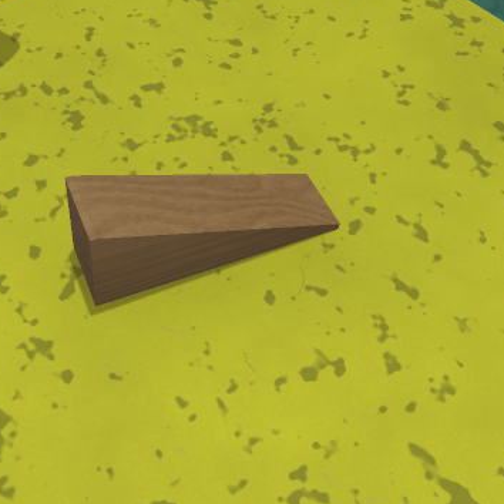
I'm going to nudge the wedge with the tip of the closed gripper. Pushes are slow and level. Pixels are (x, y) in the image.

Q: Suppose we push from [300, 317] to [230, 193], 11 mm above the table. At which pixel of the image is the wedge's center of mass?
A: [176, 227]

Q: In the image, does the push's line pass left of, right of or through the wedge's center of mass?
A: Right of it

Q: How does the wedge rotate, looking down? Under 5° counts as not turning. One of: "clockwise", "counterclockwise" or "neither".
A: counterclockwise
